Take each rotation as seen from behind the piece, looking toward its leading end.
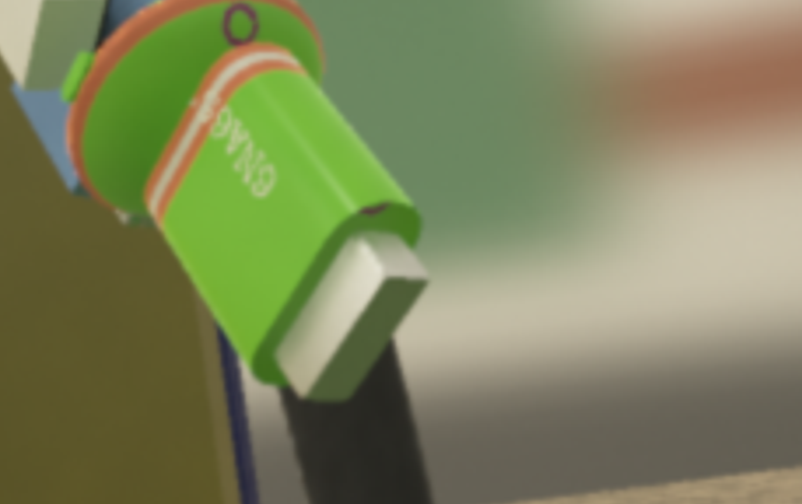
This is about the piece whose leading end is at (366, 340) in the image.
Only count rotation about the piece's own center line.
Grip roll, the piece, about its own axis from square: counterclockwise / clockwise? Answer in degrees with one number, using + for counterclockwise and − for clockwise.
15
